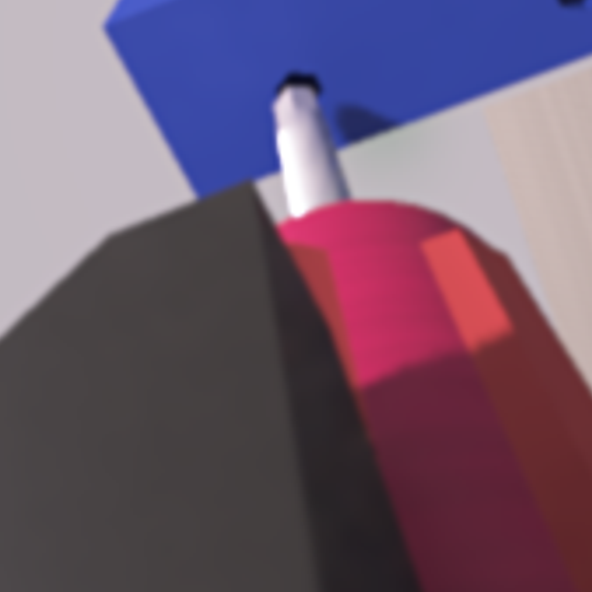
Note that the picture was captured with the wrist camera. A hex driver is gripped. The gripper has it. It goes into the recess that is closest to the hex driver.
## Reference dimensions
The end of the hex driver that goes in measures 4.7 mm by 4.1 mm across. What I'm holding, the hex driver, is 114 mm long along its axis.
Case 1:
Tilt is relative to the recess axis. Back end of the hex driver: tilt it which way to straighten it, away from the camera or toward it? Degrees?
Away from the camera, 14°

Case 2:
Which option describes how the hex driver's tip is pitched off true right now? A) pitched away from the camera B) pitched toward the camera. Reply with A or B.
A

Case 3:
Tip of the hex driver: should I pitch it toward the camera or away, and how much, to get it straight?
Toward, 14°

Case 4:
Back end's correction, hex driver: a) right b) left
b

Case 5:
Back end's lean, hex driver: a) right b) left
a
